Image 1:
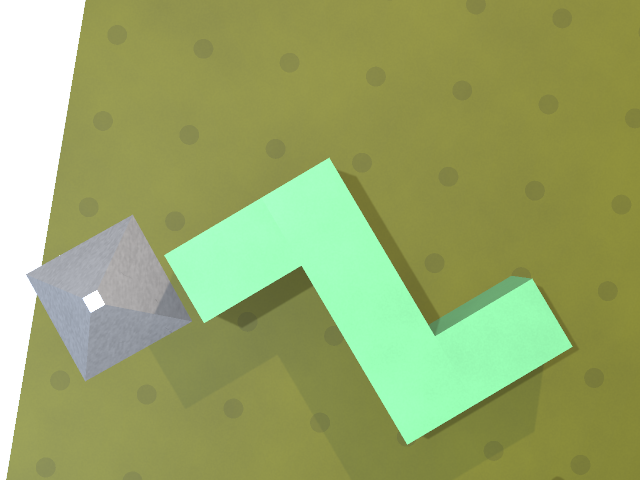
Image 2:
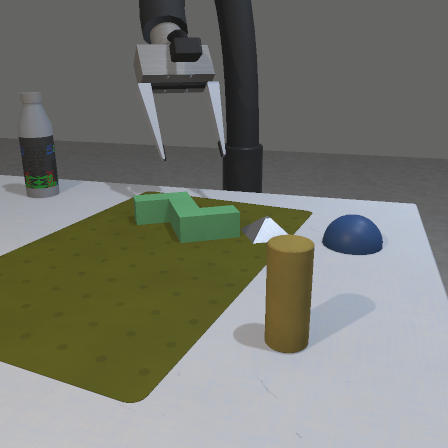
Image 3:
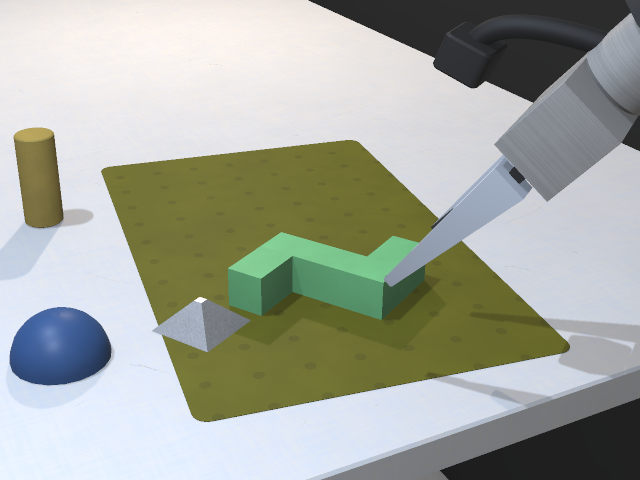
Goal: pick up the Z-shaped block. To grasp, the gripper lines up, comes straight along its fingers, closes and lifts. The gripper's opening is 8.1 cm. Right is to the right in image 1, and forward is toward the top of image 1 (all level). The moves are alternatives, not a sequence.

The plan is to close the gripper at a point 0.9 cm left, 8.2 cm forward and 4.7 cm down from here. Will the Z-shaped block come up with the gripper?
Yes

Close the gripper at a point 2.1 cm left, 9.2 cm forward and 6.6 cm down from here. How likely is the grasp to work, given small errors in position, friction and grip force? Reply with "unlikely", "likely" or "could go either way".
likely

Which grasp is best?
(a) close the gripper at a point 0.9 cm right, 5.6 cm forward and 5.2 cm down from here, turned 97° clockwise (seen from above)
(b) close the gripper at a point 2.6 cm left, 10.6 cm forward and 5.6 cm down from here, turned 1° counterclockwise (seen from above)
(b)
